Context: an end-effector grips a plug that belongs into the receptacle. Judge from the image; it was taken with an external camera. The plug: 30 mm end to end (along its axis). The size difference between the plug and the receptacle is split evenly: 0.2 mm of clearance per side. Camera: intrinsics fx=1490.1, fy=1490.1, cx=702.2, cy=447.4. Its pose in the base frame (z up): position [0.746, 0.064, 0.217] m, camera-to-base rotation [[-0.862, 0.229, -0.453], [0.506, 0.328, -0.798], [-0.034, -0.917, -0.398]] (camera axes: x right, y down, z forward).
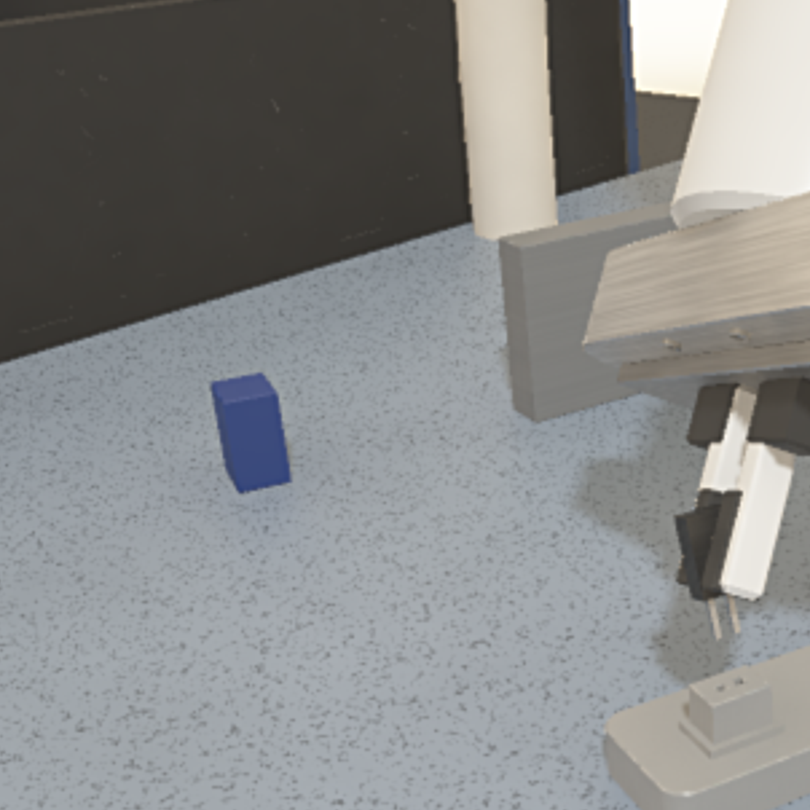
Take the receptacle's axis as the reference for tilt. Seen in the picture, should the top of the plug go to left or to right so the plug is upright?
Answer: right

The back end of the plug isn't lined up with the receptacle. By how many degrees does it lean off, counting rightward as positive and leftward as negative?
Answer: -10°

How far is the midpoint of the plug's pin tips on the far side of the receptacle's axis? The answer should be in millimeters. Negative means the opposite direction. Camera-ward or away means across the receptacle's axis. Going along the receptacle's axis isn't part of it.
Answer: 1

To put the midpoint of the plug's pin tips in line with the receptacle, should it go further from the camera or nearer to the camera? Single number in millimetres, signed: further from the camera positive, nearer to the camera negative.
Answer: -1

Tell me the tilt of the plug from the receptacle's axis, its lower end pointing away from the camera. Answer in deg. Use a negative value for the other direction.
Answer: -17

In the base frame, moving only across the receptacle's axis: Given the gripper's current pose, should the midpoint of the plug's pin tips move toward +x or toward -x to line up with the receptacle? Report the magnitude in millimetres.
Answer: 0 mm

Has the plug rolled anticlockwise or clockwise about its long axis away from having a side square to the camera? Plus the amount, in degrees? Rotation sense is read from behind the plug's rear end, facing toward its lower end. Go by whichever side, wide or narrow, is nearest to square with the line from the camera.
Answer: Can't tell exactly from this view: somewhere between 6° clockwise and 35° anticlockwise. A closer look or another angle would help.

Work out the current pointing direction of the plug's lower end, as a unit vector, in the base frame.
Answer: [0.00, 0.34, -0.94]

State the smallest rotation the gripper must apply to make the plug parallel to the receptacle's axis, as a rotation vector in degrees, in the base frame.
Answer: [-20, 0, 0]

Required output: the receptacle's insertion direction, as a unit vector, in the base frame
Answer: [0.00, 0.00, -1.00]

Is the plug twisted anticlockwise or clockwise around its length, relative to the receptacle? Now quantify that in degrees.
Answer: Can't tell exactly from this view: probably between 36° clockwise and 5° anticlockwise. A closer look or another angle would help.
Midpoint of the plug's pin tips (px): [727, 635]
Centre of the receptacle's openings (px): [729, 684]
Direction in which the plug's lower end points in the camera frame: [0.21, 0.97, 0.10]

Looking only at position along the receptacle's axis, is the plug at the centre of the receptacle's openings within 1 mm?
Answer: No
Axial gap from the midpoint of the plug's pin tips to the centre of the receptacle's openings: 13 mm
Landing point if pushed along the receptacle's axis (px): [728, 683]
